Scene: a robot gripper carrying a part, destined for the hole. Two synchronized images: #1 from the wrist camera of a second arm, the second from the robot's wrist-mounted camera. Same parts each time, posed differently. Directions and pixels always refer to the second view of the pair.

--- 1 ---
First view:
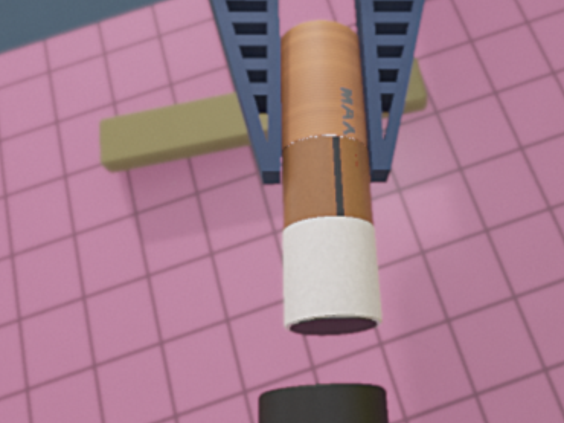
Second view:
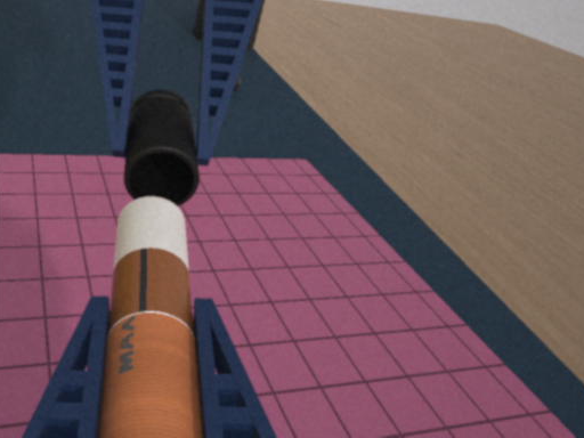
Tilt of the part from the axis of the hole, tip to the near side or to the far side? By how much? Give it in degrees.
0°
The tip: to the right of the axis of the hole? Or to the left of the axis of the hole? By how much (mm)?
2.3 mm left
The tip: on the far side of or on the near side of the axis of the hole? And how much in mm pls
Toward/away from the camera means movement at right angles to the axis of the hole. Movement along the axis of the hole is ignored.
4.1 mm to the far side
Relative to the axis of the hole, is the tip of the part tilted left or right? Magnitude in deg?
0°
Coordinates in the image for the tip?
[151, 222]
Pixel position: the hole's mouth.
[161, 180]
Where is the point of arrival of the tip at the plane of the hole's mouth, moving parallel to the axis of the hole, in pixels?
[151, 195]

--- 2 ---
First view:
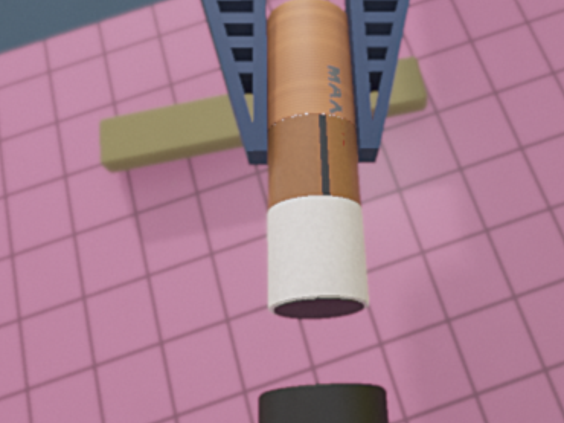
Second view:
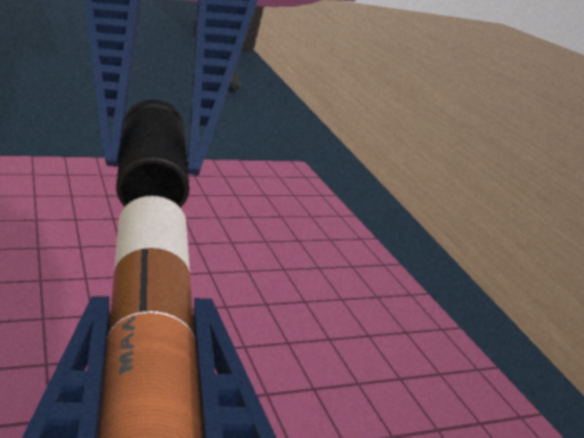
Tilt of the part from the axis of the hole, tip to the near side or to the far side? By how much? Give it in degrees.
0°
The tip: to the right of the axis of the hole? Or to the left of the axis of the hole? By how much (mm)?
0.0 mm
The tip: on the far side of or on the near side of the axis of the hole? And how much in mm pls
0.0 mm
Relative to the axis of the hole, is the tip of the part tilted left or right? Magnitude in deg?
0°
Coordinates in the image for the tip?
[152, 222]
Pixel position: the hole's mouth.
[152, 189]
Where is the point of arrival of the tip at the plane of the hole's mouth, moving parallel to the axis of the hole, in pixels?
[152, 189]

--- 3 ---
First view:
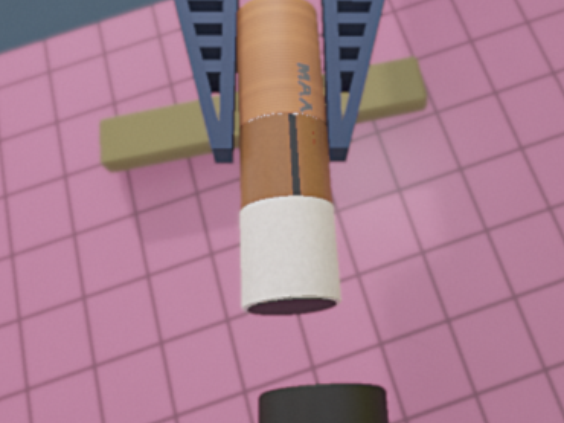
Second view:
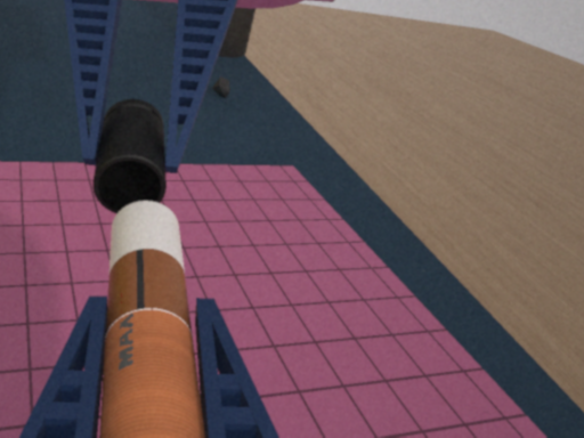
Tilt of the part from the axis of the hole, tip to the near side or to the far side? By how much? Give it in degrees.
3° to the far side
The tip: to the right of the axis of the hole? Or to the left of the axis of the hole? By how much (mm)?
3.8 mm right
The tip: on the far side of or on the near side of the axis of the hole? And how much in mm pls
1.6 mm to the far side
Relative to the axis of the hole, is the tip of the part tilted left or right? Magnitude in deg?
2° left
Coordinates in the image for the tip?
[145, 228]
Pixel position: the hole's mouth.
[129, 187]
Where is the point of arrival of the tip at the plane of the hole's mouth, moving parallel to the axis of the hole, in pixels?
[145, 193]

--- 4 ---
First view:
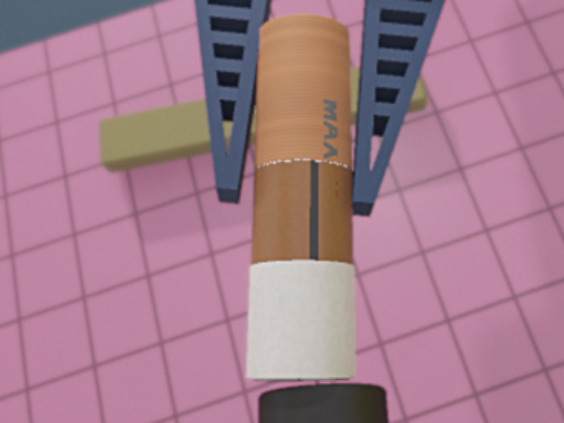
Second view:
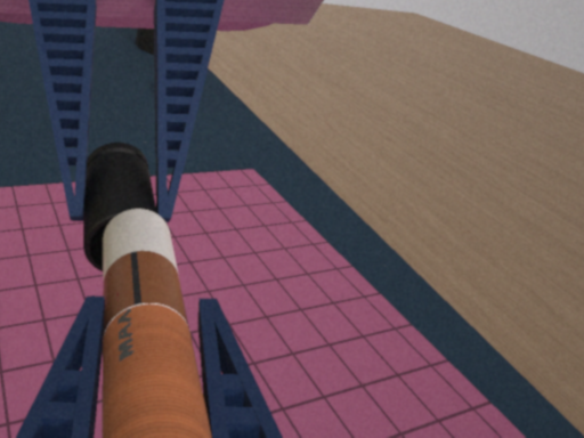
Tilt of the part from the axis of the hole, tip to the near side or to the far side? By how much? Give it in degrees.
9° to the far side
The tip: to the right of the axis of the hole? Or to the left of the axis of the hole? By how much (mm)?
3.1 mm right
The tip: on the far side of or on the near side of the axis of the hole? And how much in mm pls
2.8 mm to the near side
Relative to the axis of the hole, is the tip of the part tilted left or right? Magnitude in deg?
1° right
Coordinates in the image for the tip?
[136, 238]
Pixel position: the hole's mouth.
[123, 246]
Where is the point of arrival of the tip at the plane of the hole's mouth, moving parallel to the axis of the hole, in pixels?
[136, 234]

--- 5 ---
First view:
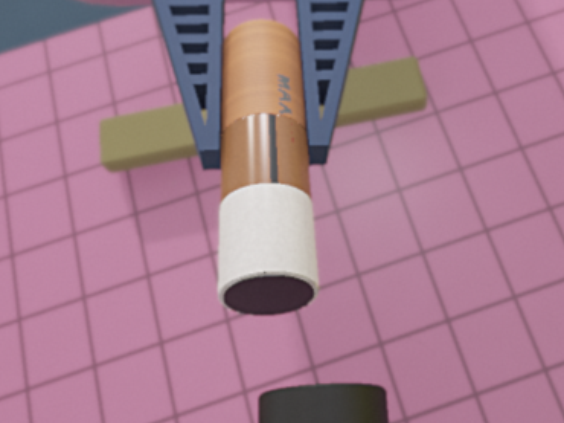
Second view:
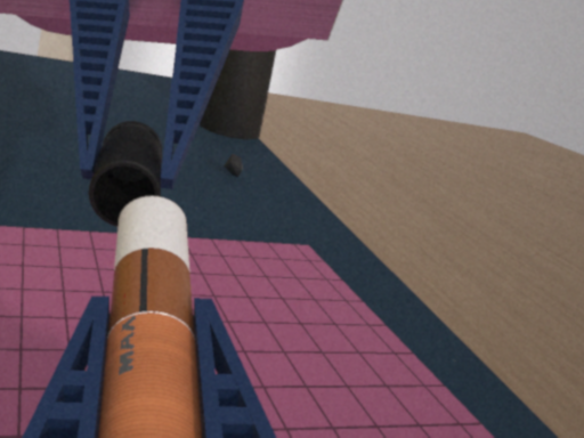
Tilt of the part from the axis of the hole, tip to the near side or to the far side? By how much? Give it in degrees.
11° to the near side
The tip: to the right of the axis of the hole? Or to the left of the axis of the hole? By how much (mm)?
6.9 mm right
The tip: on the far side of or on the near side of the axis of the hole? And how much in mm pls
1.3 mm to the near side
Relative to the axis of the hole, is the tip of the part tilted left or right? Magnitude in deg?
3° left
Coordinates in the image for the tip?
[152, 222]
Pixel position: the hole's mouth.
[124, 195]
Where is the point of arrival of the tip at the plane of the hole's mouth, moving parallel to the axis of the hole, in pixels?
[154, 193]

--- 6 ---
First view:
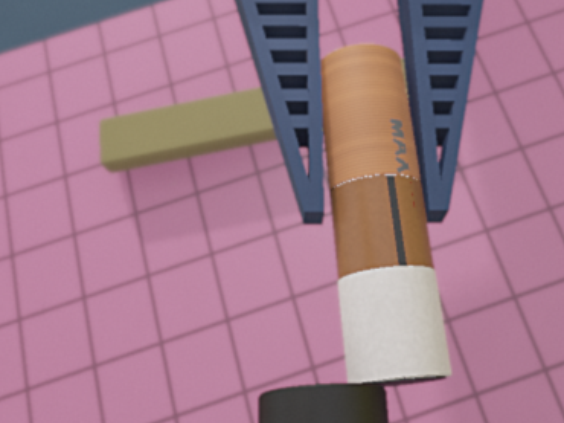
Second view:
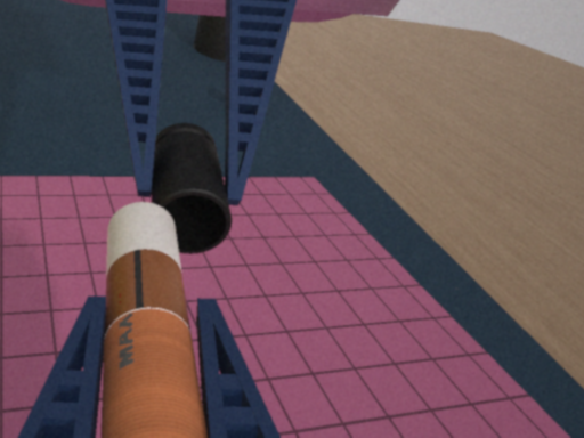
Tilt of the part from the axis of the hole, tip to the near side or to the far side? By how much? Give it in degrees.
3° to the far side
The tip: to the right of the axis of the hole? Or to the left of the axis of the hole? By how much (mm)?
10.8 mm left
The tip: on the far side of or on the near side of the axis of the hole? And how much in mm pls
0.5 mm to the far side
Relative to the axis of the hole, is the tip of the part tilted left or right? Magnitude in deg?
3° left
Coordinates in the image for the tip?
[141, 229]
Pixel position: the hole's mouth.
[191, 223]
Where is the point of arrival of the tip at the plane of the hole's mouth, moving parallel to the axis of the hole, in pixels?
[141, 227]
